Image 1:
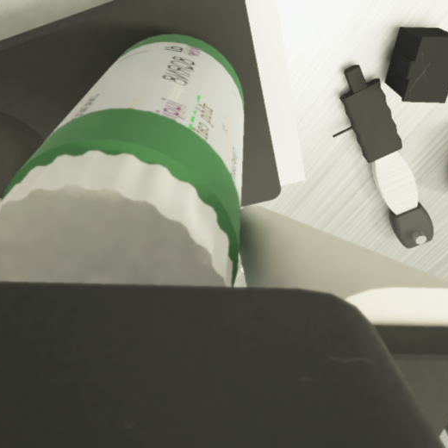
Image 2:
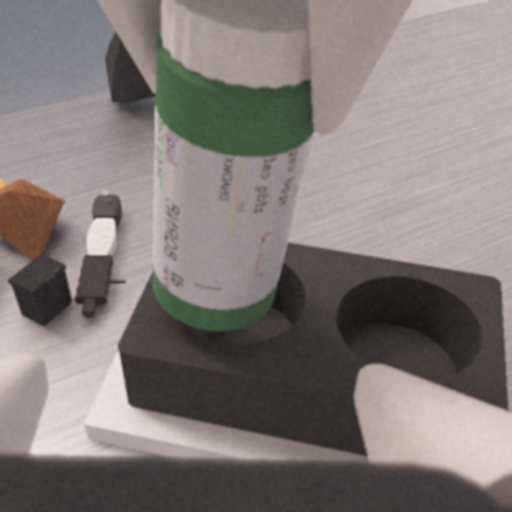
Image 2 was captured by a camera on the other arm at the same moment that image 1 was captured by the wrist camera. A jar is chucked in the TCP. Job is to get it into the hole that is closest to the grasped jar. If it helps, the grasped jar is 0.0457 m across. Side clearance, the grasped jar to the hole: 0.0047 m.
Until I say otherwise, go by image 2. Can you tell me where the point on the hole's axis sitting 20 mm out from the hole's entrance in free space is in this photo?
(238, 252)

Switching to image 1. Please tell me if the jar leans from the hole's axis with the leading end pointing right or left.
Right

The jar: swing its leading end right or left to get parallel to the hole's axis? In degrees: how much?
5.7 degrees left

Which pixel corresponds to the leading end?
(172, 108)

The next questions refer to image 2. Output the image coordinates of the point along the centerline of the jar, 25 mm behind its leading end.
(220, 235)

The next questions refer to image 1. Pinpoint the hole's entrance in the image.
(161, 131)

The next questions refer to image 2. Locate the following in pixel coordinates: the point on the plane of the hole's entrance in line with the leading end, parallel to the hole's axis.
(213, 306)

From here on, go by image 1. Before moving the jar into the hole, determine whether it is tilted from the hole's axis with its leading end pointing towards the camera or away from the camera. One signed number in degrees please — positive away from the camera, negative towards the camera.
-0.8

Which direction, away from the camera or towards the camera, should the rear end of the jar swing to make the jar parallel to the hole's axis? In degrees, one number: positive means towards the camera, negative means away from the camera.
0.8

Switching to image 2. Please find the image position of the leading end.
(213, 288)

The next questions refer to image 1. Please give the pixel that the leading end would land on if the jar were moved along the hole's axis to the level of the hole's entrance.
(172, 99)

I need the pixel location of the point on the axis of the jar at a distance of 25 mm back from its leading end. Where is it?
(160, 136)

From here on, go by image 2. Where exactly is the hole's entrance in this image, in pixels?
(236, 293)

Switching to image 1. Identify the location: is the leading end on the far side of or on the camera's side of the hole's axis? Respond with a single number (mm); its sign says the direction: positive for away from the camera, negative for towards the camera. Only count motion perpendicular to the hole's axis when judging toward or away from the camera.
-12
